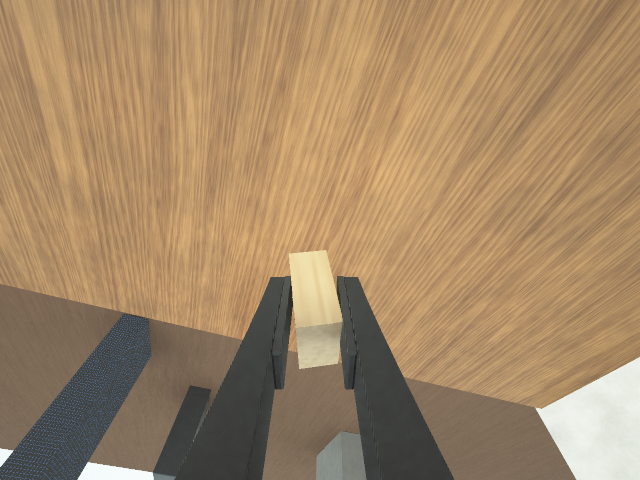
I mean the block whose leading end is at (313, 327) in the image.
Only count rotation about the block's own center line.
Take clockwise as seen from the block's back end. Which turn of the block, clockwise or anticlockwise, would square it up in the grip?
Clockwise
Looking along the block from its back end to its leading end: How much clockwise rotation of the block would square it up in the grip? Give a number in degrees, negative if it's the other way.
8
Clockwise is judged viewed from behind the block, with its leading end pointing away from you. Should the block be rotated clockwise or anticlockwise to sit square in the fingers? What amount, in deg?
Clockwise, 8°
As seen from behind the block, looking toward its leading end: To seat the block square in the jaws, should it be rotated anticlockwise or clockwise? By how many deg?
Clockwise, 8°
